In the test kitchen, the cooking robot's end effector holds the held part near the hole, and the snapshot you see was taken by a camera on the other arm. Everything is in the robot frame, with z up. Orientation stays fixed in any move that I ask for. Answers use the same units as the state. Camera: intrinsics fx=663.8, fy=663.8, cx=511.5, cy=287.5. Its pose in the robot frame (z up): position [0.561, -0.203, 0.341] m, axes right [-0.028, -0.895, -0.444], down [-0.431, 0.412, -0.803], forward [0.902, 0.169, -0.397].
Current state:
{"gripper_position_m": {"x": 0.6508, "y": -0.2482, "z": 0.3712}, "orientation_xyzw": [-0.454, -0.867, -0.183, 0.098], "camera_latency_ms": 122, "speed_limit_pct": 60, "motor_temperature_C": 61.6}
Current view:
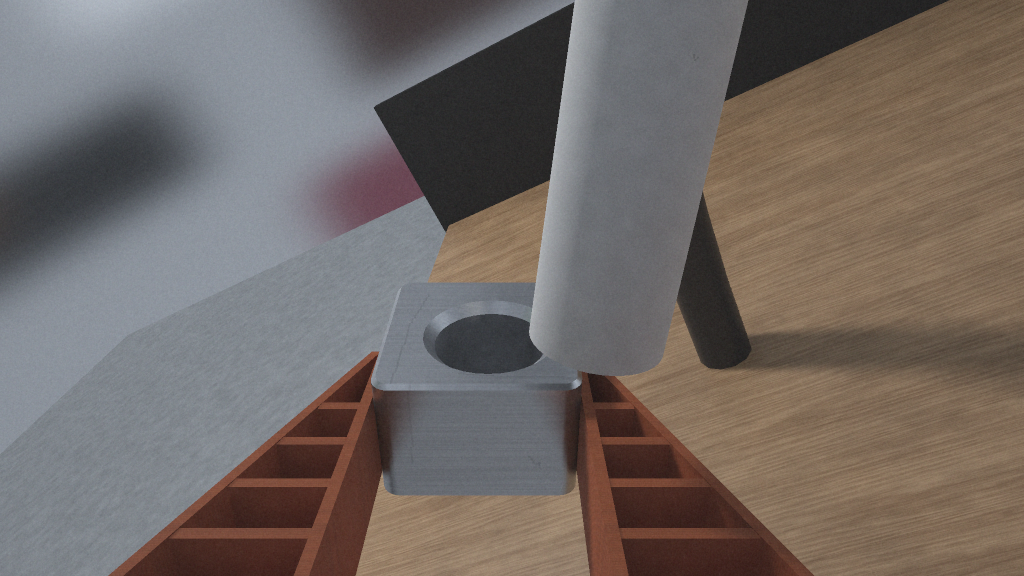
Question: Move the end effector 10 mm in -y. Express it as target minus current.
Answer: {"x": 0.0000, "y": -0.0100, "z": 0.0000}
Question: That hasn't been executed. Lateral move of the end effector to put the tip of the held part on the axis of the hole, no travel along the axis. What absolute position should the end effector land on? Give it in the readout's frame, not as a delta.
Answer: {"x": 0.6701, "y": -0.2339, "z": 0.3796}
